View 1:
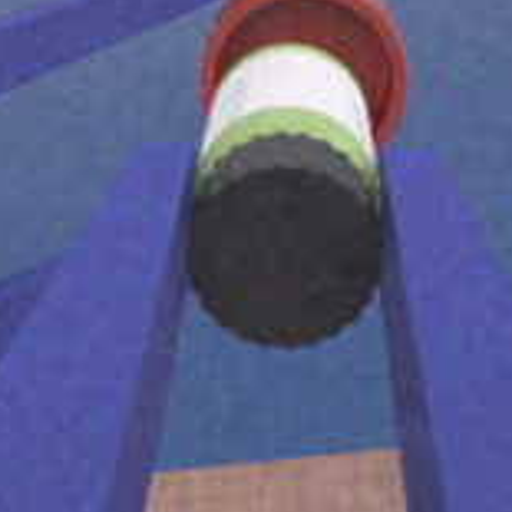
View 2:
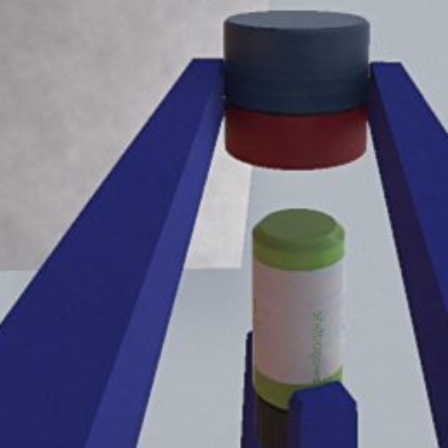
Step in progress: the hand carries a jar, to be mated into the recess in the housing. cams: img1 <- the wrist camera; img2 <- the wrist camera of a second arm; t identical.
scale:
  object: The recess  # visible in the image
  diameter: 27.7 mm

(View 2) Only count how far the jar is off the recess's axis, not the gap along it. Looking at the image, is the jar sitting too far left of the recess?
No

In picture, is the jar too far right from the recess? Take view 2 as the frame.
Yes

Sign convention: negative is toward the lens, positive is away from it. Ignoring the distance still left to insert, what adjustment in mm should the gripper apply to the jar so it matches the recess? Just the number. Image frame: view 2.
1.9

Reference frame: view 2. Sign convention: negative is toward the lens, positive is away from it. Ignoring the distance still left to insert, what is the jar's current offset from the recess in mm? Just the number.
-1.9
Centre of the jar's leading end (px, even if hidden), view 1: (289, 115)
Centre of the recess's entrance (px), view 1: (303, 83)
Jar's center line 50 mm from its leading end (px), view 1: (284, 246)
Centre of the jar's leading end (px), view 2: (298, 223)
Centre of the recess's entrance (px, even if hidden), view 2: (295, 146)
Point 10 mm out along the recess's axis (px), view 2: (295, 188)
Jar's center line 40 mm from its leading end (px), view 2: (297, 380)
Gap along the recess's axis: 17.6 mm
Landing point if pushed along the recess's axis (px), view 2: (299, 149)
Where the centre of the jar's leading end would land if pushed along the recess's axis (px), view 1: (290, 83)
